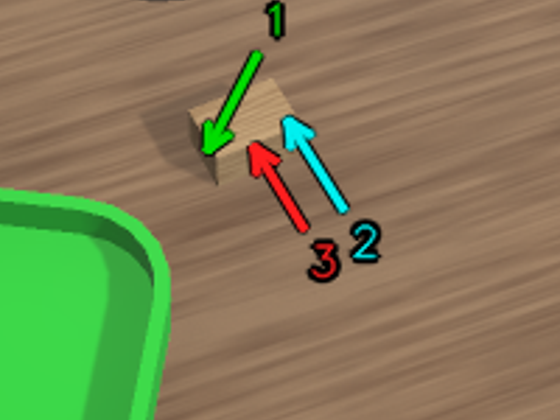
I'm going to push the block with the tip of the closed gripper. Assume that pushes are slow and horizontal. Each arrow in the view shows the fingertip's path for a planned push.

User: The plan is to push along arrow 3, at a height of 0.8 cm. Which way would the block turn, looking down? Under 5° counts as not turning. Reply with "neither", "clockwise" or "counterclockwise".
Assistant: neither
